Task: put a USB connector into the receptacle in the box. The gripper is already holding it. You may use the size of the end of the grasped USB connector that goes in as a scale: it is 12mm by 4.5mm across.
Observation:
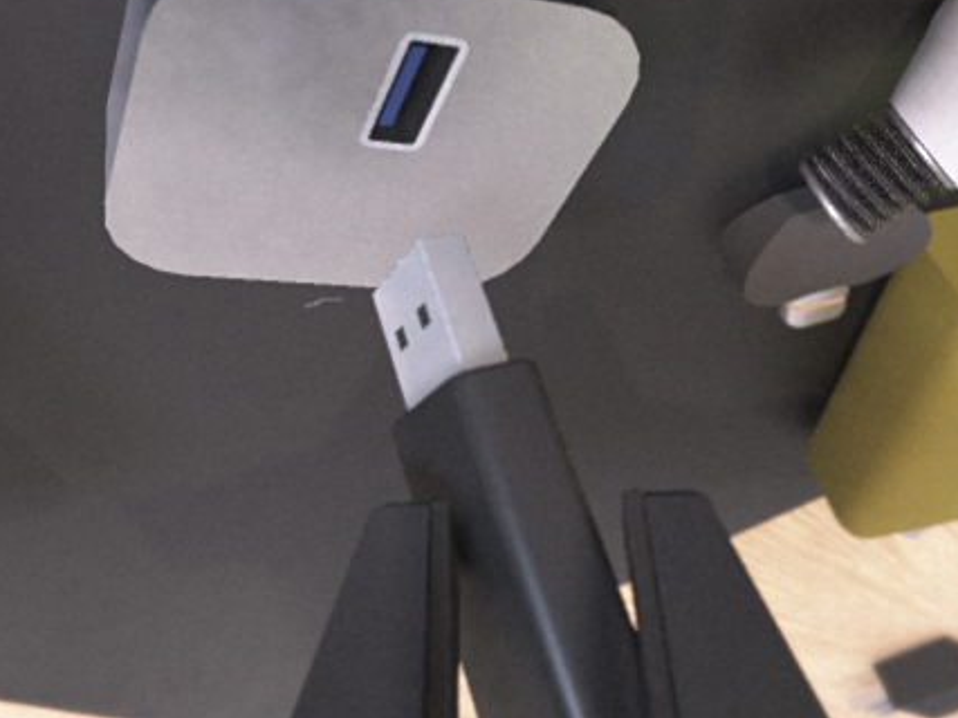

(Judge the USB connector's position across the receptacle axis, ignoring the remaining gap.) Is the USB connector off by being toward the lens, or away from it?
Away from the lens, 9 mm.
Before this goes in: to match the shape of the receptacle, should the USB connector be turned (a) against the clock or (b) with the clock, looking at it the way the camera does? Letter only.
b
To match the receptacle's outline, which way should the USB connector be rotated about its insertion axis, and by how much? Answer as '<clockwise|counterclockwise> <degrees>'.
clockwise 2.8
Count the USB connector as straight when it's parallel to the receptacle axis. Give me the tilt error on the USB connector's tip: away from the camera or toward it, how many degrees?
Toward the camera, 18.8°
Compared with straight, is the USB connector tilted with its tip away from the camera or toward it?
It's tilted with its tip toward the camera.
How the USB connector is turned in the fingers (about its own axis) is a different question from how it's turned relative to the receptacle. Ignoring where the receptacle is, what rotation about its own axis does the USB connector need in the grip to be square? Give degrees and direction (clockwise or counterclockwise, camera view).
30.6° counterclockwise
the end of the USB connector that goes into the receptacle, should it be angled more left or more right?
right
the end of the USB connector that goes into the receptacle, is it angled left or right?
left
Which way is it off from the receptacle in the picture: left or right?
Left
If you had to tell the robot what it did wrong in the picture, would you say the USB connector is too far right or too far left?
I'd say it's too far left.
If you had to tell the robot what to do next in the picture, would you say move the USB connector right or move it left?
I'd say move it right.
